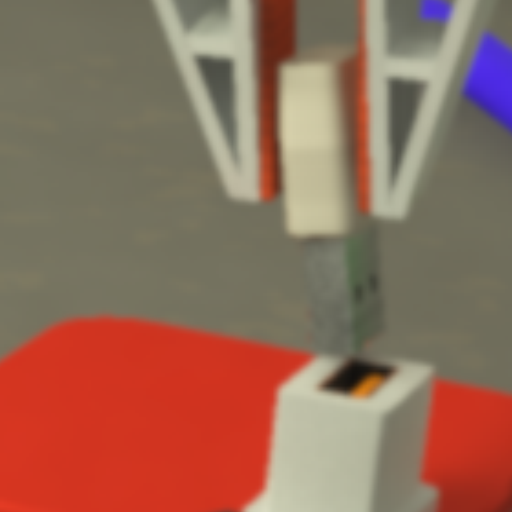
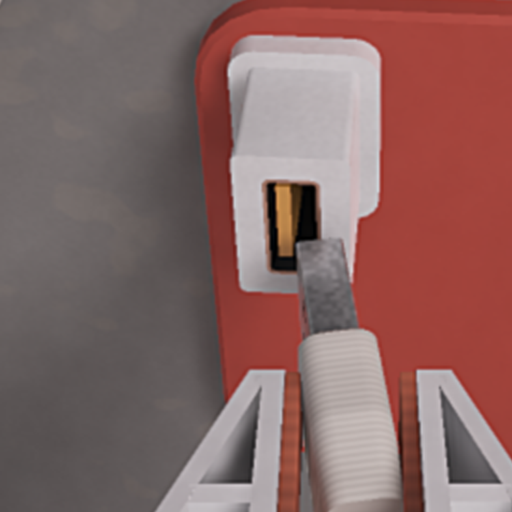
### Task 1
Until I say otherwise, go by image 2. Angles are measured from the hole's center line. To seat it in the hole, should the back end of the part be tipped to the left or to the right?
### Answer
left
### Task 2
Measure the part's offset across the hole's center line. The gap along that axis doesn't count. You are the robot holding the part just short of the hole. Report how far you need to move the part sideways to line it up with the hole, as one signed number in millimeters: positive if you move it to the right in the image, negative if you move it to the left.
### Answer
-3 mm
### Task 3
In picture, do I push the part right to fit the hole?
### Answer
No
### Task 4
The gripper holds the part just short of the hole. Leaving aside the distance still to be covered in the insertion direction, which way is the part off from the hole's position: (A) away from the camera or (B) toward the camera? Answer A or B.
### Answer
A
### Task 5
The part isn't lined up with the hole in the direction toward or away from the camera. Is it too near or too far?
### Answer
Too far
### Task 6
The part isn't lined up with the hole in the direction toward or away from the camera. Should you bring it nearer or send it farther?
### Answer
Nearer
